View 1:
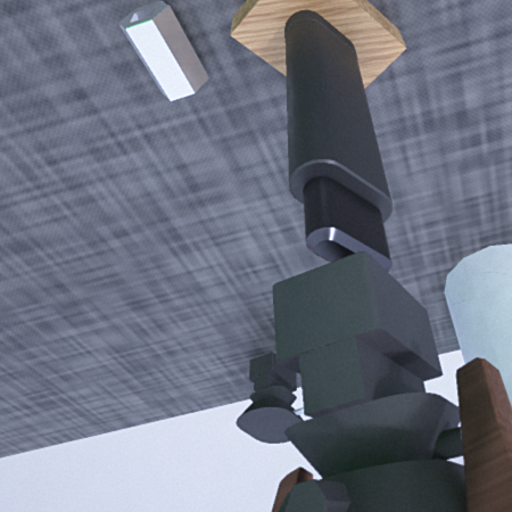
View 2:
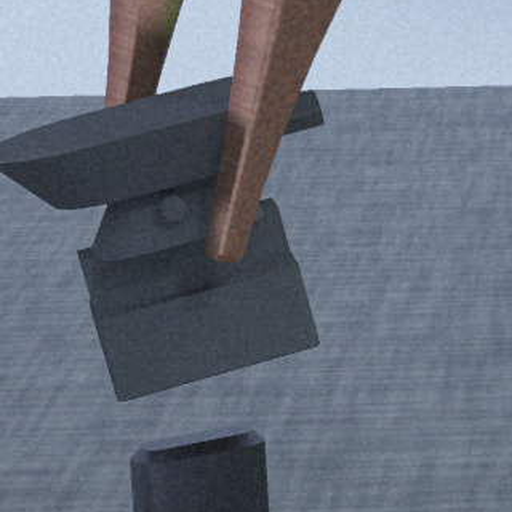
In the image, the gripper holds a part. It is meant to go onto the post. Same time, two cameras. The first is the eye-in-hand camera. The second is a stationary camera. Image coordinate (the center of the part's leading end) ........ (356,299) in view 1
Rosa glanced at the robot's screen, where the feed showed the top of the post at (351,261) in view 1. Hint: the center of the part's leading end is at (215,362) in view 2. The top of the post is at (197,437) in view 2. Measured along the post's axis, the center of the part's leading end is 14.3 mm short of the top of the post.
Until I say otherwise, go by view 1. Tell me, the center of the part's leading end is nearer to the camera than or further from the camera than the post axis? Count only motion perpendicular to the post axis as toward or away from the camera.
Nearer
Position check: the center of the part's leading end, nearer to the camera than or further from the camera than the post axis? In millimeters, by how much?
Nearer, 4.3 mm
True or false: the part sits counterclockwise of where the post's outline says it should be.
False.
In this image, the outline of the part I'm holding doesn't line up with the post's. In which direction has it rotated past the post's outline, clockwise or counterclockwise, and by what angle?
Clockwise, 19°.
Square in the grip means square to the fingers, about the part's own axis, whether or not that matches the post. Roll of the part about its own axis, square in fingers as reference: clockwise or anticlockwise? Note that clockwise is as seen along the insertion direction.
Clockwise
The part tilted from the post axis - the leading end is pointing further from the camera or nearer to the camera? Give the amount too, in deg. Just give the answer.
Nearer, 12 degrees
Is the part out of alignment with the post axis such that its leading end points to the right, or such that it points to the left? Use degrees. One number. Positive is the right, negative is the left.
-1
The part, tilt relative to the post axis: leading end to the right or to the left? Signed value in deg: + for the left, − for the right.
+1
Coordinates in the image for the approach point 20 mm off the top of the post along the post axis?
(361,332)
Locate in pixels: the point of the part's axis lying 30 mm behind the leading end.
(381,449)
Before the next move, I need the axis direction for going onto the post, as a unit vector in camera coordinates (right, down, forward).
[-0.11, -0.65, 0.75]
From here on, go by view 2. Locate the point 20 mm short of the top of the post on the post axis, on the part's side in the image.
(190,331)
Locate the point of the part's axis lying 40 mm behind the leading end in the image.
(155,151)
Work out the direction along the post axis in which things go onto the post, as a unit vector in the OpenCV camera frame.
[0.01, 0.97, 0.26]
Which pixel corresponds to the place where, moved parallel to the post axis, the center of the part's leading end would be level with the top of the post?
(220,437)
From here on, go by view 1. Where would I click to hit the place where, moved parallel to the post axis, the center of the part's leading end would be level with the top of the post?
(349,249)
